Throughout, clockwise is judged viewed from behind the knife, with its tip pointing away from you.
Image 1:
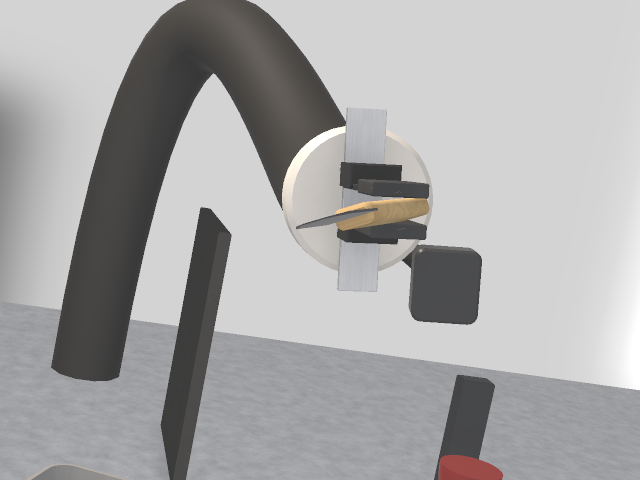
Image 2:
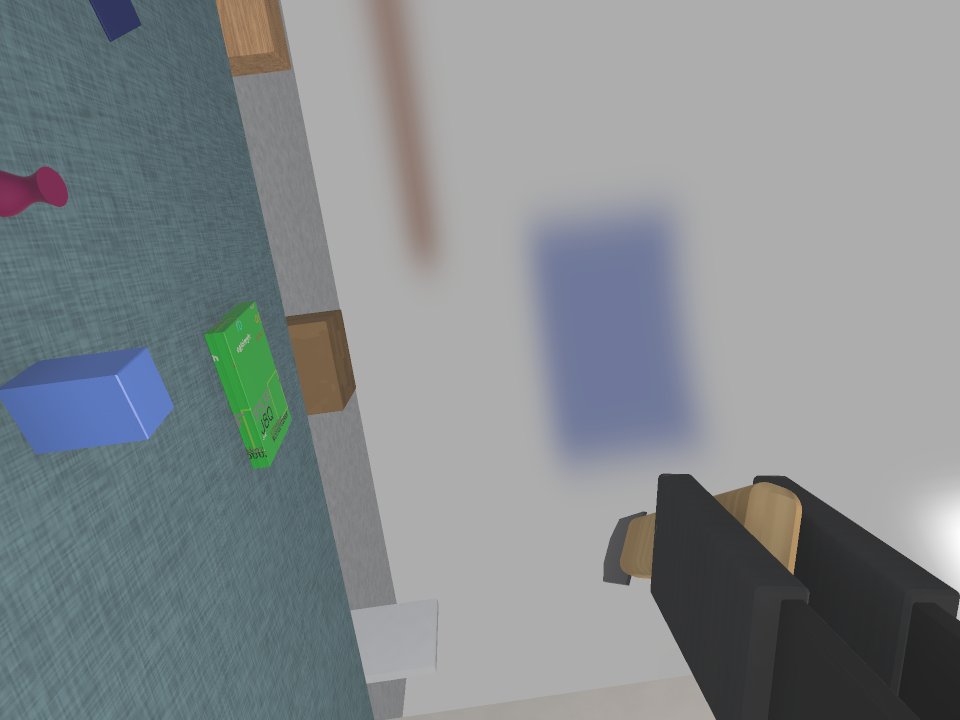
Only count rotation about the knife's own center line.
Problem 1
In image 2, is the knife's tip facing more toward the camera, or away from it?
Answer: Away
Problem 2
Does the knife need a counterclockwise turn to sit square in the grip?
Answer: Yes
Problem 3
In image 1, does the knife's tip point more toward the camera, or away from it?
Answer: Toward
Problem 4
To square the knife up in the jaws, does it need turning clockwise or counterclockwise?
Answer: Counterclockwise
